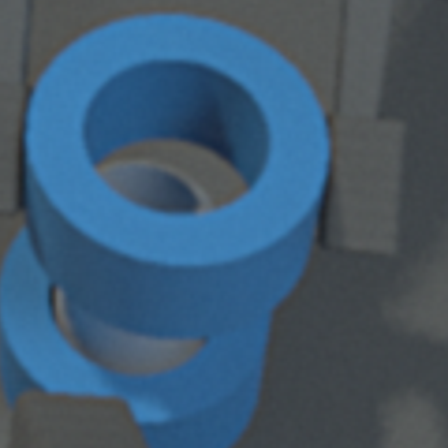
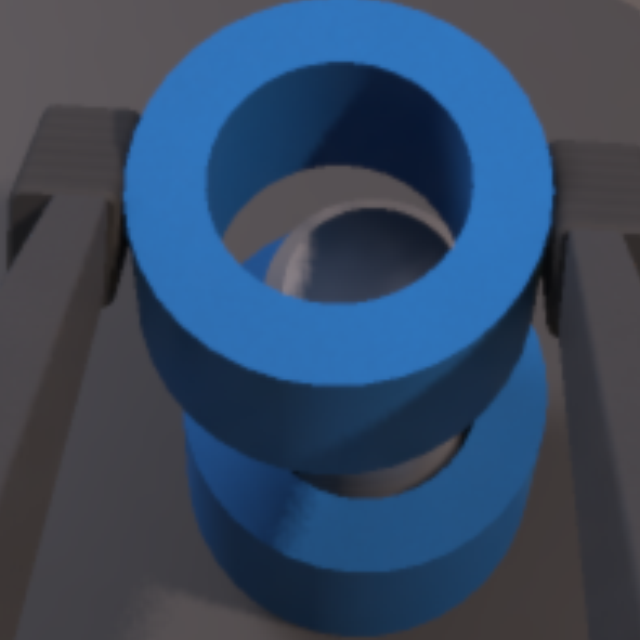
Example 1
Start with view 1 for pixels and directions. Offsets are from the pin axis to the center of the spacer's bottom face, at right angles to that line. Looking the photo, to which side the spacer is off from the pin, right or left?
Right

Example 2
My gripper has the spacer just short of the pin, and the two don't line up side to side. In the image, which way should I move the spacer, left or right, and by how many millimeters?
Left, 4 mm

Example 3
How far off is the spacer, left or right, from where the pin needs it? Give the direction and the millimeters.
4 mm right
